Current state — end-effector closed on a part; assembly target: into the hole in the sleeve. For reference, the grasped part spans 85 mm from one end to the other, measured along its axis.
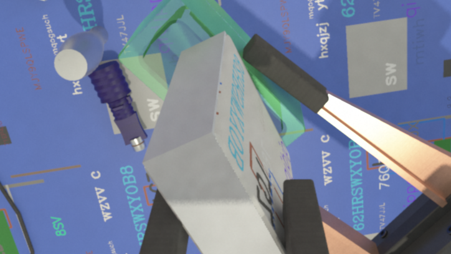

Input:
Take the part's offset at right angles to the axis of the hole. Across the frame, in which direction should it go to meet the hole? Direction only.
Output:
left

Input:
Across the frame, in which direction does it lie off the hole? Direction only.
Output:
right

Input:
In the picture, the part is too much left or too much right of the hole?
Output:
Too much right

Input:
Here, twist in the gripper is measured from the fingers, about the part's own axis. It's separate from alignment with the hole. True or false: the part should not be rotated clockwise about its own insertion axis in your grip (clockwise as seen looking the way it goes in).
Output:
False

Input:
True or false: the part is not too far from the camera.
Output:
False

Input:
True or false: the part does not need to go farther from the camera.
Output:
True

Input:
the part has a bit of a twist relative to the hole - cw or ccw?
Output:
cw
